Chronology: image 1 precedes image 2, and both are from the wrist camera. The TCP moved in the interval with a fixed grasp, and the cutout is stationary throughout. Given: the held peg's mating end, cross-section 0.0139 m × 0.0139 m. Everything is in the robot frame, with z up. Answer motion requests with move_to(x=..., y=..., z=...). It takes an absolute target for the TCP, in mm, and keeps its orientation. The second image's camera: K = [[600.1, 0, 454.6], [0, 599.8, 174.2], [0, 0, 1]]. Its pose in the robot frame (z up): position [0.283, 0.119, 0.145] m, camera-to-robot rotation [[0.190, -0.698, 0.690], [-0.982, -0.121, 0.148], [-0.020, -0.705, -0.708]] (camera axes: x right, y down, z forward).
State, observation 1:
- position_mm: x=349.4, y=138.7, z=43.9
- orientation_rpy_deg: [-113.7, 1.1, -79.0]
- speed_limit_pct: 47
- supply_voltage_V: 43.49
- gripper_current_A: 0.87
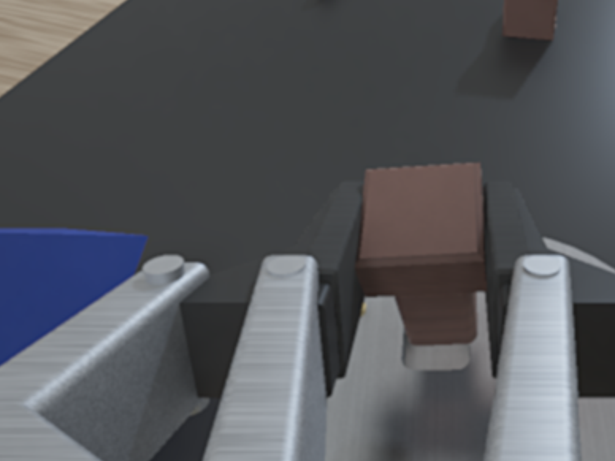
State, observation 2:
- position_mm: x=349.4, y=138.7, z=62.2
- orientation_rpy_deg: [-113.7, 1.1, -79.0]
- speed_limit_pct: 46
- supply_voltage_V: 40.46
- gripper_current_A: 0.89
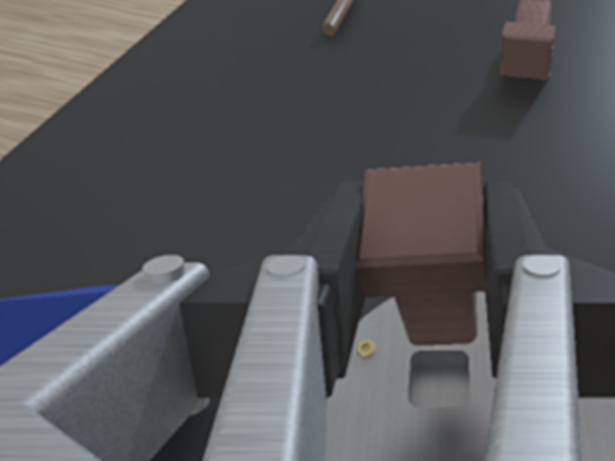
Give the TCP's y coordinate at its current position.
138.7
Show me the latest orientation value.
[-113.7, 1.1, -79.0]
